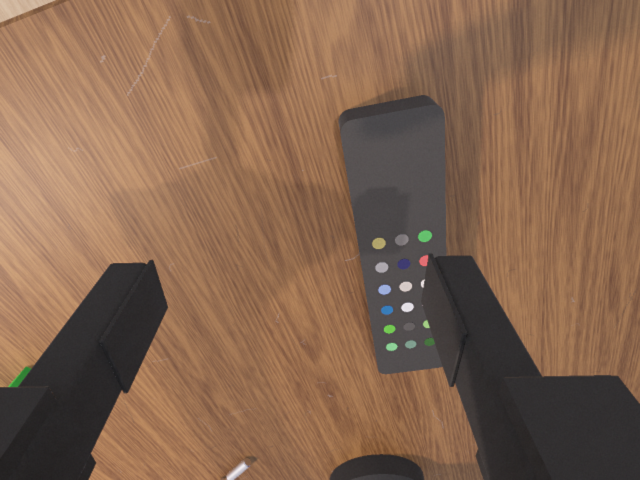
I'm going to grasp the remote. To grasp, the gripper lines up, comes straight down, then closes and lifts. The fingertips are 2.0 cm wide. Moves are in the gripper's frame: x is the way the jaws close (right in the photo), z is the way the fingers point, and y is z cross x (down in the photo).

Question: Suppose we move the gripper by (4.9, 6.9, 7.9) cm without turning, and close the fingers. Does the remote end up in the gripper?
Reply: Yes
